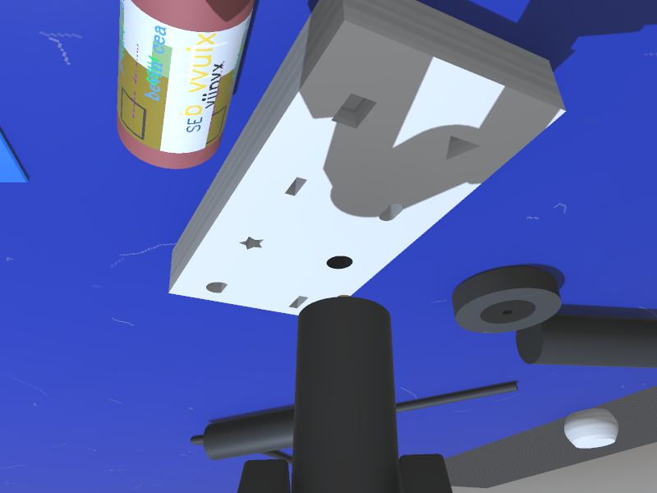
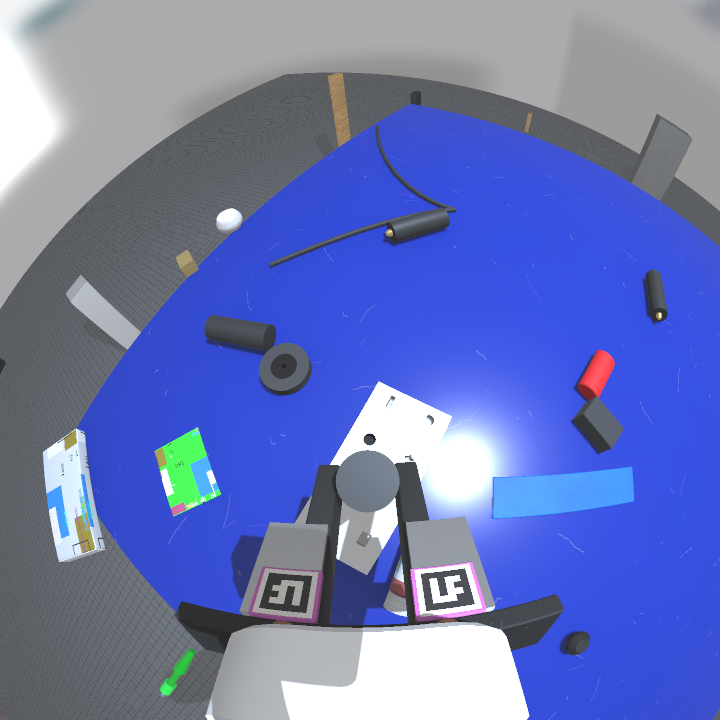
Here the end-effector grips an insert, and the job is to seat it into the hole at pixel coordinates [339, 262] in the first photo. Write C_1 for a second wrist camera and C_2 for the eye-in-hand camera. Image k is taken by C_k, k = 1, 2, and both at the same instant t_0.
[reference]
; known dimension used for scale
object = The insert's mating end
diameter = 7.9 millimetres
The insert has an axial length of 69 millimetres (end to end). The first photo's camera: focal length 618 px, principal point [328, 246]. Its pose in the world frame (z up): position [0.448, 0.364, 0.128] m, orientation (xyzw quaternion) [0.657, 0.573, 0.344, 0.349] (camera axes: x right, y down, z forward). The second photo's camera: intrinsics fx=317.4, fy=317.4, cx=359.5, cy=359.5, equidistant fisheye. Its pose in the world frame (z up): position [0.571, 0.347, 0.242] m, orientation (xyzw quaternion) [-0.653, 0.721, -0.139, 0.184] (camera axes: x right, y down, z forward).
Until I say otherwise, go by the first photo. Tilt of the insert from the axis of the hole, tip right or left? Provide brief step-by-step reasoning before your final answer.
Tip at [344, 299]
30 mm back along its center line: [345, 418]
If it were straight, that would be at [353, 420]
The difference has a component of 7.8 px left
At about 4.53 px/mm, that's 7.8 / 4.53 = 1.7 mm
Its back end leans asin(1.7 / 30) = 3° that way, so its tip points right
So: Right

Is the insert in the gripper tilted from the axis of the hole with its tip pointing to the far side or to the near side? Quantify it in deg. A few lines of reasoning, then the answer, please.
Tip at [344, 299]
30 mm back along its center line: [345, 418]
If it were straight, that would be at [353, 420]
The difference has a component of 2.4 px to the near side
At about 1.27 px/mm, that's 2.4 / 1.27 = 1.9 mm
Its back end leans asin(1.9 / 30) = 4° that way, so its tip points to the far side
So: Far side, 4°

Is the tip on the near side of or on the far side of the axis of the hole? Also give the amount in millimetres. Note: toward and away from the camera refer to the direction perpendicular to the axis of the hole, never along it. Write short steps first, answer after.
The first photo: tip at [344, 299], hole at [339, 262]
The second photo: tip at [367, 482], hole at [369, 439]
Let g be the gap along the axis, d the offset away from the first photo's camera, and s the offset to the right in the first photo
s ≈ 0.5 mm
In the first photo it looks 9.1 mm out along the axis: 0.87 g + 0.5 d = 9.1
In the second photo it looks -23.8 mm out along the axis: 0.21 g + 0.95 d + 0.22 s = -23.8
Solving: g = 28.6 mm, d = -31.5 mm
So: Near side, 31.5 mm
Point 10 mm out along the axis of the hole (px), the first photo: [341, 290]
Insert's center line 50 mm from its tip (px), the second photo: [367, 481]
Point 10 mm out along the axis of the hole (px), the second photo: [368, 436]
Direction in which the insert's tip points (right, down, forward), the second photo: [0.02, 0.39, 0.92]
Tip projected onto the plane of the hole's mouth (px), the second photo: [370, 485]
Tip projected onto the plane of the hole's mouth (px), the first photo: [337, 205]
